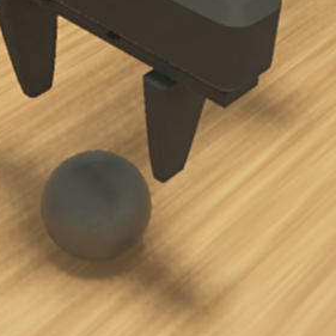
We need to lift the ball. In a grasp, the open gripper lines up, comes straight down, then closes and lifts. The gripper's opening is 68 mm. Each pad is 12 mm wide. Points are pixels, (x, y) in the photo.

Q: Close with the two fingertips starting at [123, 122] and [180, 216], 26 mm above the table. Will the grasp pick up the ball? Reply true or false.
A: false
